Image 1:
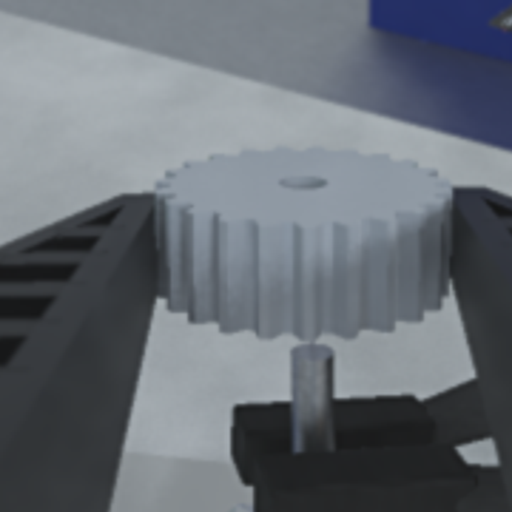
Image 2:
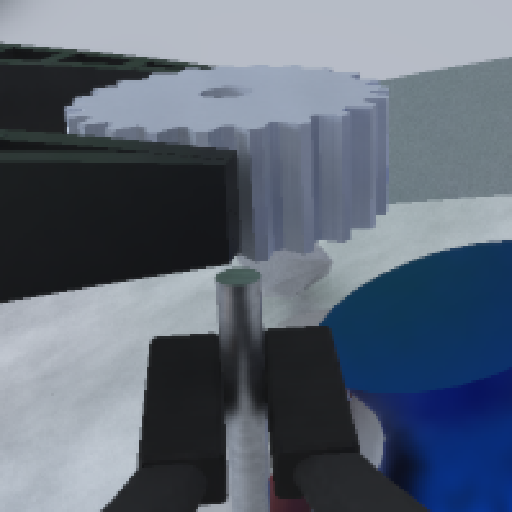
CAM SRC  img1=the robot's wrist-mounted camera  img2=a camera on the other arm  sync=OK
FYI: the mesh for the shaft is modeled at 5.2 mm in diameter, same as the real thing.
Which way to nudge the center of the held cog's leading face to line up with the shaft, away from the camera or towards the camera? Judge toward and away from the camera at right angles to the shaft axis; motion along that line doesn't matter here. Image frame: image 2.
towards
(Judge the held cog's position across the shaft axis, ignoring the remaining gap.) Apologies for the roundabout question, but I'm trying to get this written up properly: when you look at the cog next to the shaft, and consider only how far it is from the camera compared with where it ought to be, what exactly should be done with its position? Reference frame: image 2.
Move it closer to the camera
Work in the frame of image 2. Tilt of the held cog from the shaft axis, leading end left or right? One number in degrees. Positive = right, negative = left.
0
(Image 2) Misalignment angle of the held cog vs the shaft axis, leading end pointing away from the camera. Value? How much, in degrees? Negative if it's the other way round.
1
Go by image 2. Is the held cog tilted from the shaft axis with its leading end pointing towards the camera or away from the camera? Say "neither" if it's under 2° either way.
neither
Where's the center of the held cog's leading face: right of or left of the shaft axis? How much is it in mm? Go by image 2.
0 mm
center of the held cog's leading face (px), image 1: (302, 285)
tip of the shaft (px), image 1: (312, 351)
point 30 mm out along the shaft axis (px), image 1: (311, 102)
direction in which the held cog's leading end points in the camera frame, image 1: [-0.01, 0.98, 0.21]
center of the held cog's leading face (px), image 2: (232, 202)
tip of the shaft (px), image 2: (238, 276)
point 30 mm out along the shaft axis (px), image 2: (224, 5)
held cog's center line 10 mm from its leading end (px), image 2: (227, 113)
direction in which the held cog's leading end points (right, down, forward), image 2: [0.04, 0.86, 0.51]
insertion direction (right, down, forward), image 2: [0.03, 0.87, 0.50]
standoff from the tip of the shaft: 8 mm
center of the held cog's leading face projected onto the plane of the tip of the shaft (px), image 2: (236, 272)
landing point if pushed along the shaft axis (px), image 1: (303, 353)
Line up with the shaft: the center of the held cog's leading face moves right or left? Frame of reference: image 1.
right
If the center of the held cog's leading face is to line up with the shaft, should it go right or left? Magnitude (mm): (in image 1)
1 mm right
